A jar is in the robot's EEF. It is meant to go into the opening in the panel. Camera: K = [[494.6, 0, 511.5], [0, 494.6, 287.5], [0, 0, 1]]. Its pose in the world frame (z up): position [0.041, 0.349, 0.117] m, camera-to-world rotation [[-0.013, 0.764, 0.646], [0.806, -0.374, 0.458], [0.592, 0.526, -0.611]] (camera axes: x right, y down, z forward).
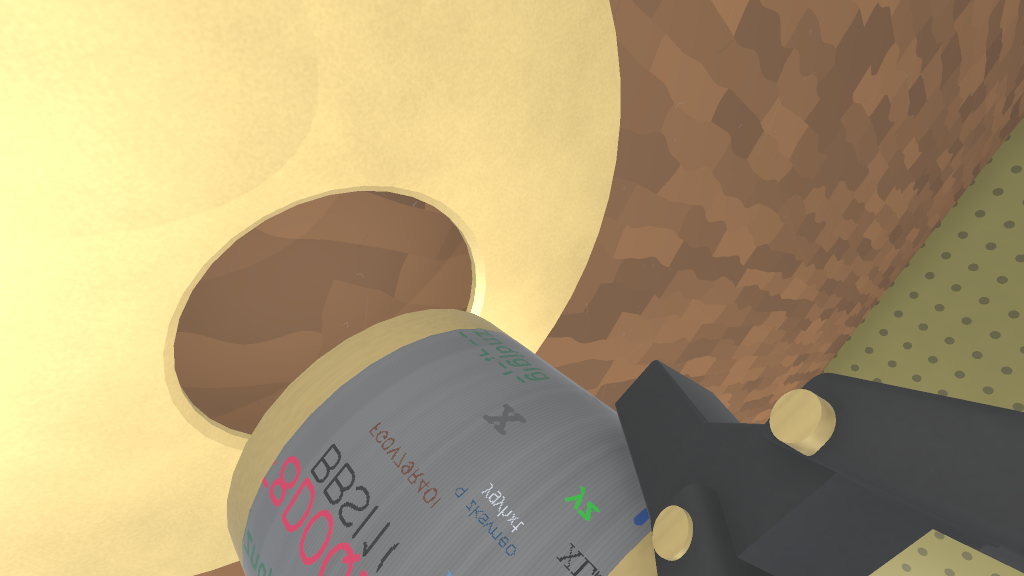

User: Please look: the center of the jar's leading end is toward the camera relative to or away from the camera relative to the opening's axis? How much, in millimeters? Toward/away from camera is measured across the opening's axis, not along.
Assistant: away, 3 mm
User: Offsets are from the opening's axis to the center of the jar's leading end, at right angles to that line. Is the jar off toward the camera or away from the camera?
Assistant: away from the camera
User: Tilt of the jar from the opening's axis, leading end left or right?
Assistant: left
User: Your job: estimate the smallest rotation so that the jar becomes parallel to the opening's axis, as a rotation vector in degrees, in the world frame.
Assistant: [5, 6, 0]
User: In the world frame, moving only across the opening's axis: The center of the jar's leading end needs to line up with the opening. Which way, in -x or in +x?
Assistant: -x
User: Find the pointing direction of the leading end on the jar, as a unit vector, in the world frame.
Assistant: [0.11, -0.09, -0.99]
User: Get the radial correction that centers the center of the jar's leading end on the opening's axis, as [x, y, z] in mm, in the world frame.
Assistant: [-4.5, 4.8, 0.0]
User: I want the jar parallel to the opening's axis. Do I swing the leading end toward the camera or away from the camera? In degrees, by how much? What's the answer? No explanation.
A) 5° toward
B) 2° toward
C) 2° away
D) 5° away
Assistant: A
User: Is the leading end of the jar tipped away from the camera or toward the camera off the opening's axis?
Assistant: away
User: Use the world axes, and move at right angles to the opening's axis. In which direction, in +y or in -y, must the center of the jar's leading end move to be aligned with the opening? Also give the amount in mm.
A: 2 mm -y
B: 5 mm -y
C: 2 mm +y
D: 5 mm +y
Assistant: D
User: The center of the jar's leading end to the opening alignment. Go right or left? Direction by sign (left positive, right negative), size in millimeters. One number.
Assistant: -6
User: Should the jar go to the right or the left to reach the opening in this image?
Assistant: The right
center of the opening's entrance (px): (354, 334)
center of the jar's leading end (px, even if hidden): (394, 442)
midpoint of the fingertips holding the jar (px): (512, 563)
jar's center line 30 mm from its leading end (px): (482, 546)
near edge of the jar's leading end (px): (329, 352)
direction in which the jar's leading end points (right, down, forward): [-0.66, -0.41, 0.64]
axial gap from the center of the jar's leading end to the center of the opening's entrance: 31 mm
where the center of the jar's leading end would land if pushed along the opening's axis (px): (339, 354)
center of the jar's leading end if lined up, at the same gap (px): (412, 418)
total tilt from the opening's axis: 8°
